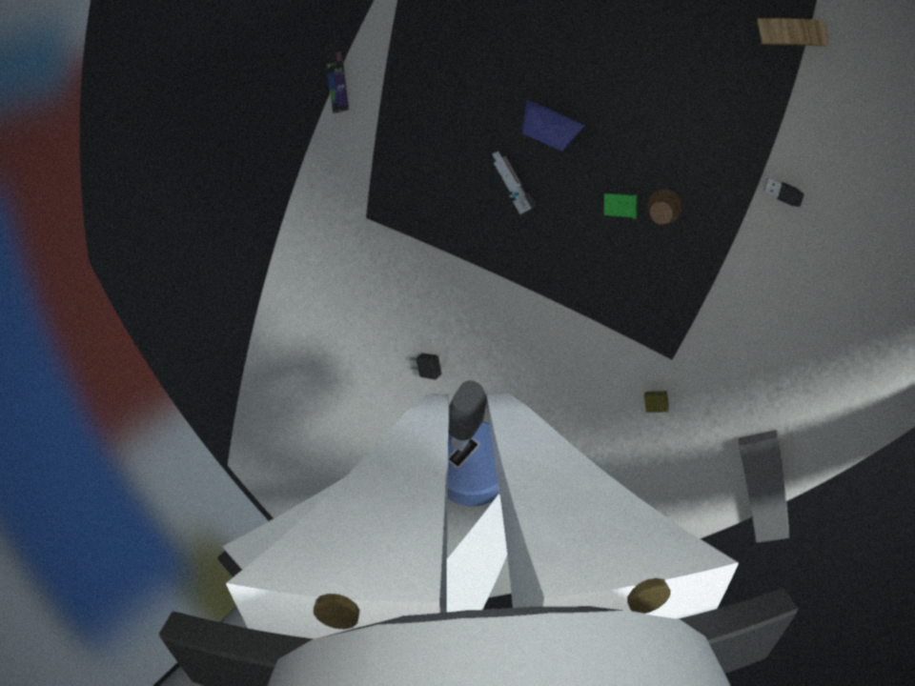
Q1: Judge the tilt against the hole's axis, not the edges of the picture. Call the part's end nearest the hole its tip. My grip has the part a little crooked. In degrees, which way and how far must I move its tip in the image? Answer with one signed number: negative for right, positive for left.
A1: -2.5°

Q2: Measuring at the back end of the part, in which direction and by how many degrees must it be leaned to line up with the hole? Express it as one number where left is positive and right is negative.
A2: +2.5°

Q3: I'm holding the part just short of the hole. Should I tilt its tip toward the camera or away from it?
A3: Toward the camera.

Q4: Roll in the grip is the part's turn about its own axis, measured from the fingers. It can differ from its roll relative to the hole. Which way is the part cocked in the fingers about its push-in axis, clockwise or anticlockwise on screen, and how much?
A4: clockwise, 31.4°

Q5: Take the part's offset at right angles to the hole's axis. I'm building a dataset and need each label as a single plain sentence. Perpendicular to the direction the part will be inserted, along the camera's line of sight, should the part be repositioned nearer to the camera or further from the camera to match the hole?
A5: It should be repositioned nearer to the camera.

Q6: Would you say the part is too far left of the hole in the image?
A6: No

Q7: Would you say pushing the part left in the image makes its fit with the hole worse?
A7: No

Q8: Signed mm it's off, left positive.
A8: -0.7 mm

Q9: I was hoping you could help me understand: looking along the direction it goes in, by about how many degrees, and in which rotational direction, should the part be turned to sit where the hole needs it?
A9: 9.9° clockwise
